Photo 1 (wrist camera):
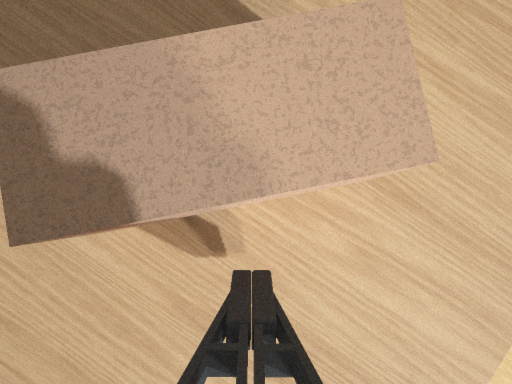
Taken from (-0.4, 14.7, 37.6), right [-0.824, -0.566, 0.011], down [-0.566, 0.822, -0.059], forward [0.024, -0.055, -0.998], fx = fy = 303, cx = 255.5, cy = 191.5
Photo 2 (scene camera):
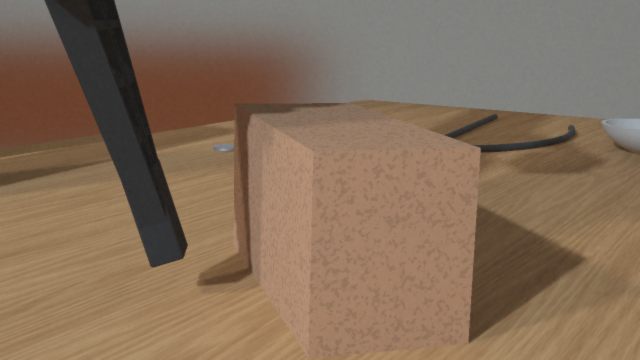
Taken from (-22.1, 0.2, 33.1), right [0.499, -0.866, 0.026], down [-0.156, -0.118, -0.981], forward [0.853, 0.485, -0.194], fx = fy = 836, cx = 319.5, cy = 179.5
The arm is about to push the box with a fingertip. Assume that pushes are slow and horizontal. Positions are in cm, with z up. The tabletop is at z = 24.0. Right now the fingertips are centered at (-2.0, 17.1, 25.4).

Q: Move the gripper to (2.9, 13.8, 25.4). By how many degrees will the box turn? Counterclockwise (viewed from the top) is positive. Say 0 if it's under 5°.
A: -22
